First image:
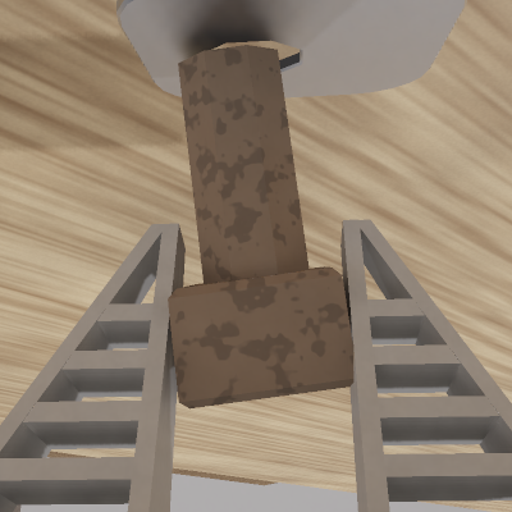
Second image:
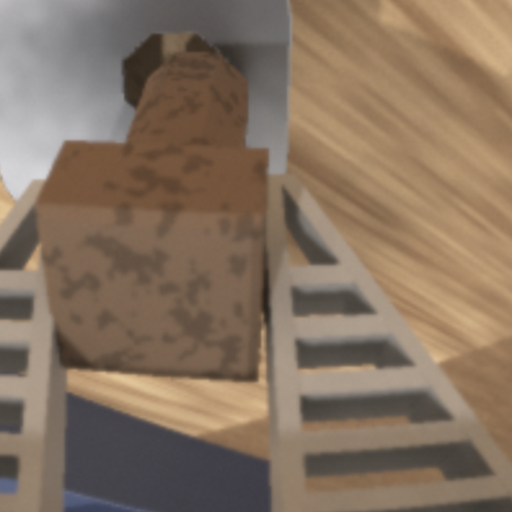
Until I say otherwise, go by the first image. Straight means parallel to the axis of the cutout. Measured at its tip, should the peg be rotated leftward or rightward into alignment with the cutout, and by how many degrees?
Rightward, 5°
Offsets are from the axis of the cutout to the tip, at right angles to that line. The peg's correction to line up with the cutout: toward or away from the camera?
Away
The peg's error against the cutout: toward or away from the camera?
Toward
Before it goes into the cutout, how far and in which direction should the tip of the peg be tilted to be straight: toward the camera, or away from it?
3° away from the camera
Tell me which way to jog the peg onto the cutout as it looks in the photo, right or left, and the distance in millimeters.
Right, 3 millimeters
